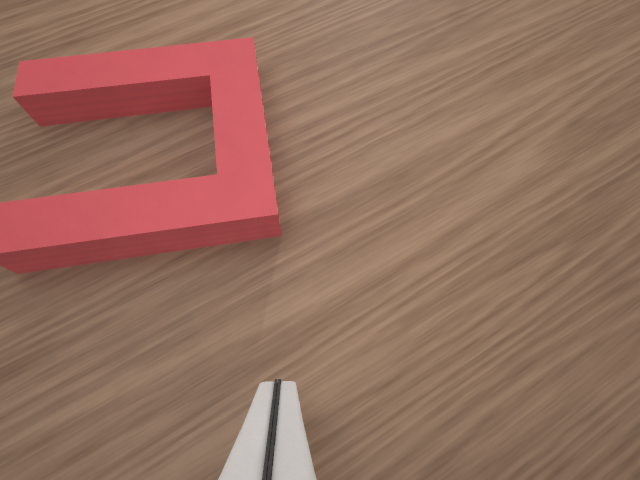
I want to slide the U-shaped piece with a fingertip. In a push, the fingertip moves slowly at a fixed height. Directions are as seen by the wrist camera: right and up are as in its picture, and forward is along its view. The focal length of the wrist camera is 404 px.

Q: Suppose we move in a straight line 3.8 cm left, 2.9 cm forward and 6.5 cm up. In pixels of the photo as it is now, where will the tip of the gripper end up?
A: [182, 183]

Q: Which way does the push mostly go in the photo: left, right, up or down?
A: up

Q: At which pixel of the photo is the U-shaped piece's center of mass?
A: [165, 142]

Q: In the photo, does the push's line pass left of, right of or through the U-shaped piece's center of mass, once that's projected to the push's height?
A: Through it

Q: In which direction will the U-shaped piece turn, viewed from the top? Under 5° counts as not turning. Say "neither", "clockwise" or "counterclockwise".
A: neither
